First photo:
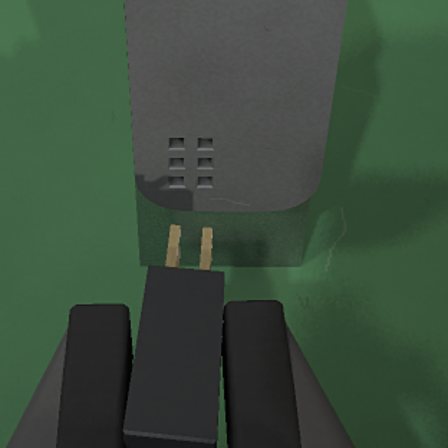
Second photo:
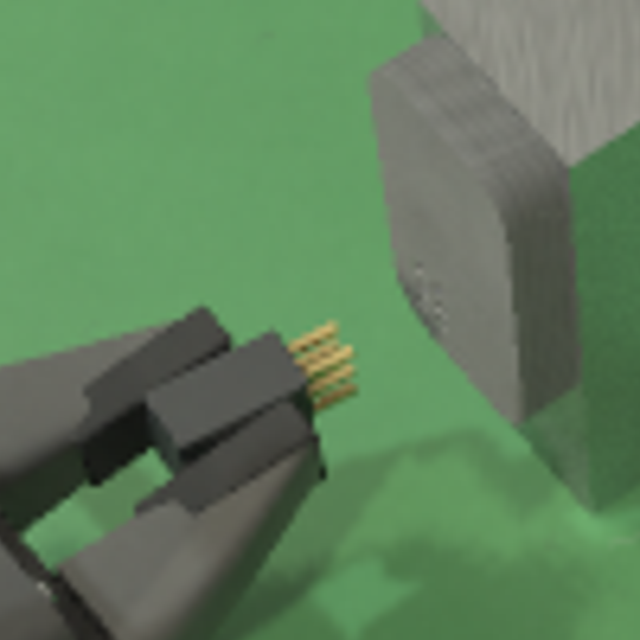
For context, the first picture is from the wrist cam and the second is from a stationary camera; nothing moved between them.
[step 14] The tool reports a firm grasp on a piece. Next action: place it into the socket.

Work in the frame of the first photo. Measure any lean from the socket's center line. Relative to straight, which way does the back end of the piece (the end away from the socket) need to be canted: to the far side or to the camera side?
Far side
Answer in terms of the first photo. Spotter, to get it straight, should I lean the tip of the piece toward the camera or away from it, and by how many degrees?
Toward the camera, 3°
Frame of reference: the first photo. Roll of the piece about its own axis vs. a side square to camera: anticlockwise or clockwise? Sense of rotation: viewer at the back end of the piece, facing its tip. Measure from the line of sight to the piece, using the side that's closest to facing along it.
Anticlockwise
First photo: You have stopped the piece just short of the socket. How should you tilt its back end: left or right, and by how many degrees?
Right, 5°
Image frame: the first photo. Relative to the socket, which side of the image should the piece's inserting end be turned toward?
Left
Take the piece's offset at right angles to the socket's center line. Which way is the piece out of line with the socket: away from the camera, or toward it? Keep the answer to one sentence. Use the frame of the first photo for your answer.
It is out of line away from the camera.
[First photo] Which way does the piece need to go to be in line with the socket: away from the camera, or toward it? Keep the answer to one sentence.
It needs to go toward the camera.
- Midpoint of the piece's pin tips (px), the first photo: (191, 250)
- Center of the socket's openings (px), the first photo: (191, 163)
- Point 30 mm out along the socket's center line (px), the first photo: (191, 331)
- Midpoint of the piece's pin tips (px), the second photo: (345, 357)
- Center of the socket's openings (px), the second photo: (431, 297)
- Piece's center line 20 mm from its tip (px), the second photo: (231, 415)
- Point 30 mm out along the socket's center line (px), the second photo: (271, 400)
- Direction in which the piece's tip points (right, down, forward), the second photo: [0.84, -0.46, 0.28]
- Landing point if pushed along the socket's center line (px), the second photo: (431, 301)
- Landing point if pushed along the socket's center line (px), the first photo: (191, 167)
